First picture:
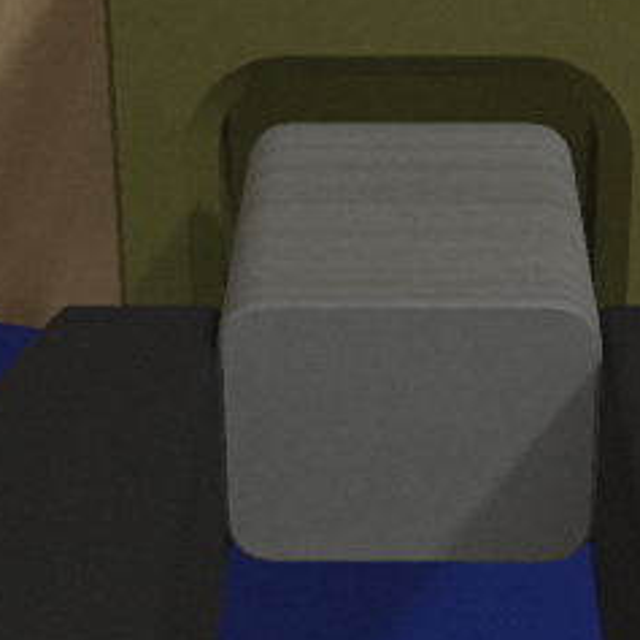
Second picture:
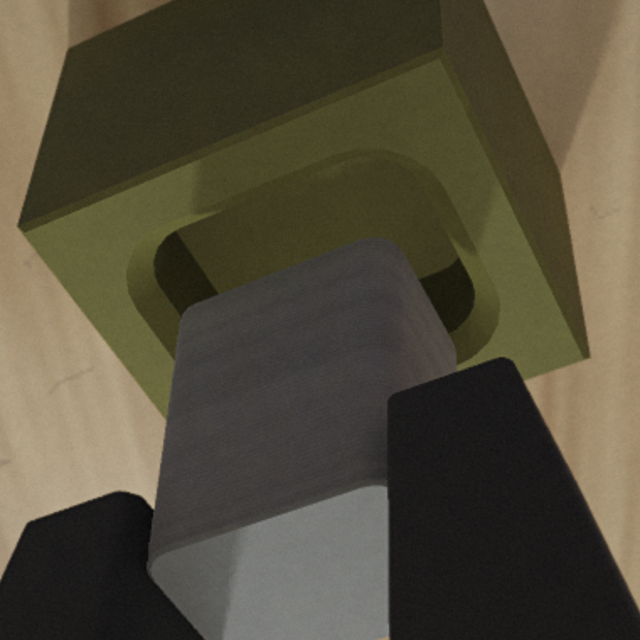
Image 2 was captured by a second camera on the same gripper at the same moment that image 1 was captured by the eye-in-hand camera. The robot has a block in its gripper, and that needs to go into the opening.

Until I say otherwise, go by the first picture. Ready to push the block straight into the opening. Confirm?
Yes. It's lined up and straight, so slide it straight in.
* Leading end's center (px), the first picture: x=410, y=238
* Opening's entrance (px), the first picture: x=408, y=235
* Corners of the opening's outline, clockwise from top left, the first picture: x=213, y=86, x=603, y=86, x=592, y=375, x=224, y=375
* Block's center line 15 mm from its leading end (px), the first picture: x=409, y=370
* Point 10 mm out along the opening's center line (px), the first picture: x=408, y=316
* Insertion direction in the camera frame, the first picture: [0.00, -0.45, 0.89]
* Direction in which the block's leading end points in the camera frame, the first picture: [0.00, -0.45, 0.89]
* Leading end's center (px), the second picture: x=319, y=337
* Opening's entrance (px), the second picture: x=315, y=298
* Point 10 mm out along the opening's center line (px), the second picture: x=311, y=400
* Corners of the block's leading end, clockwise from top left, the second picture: x=168, y=311, x=389, y=225, x=465, y=361, x=257, y=435
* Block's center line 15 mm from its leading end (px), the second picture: x=313, y=502
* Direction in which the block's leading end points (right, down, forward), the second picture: [0.00, -0.71, 0.71]
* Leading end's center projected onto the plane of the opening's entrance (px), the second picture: x=320, y=309
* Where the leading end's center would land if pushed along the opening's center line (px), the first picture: x=410, y=217
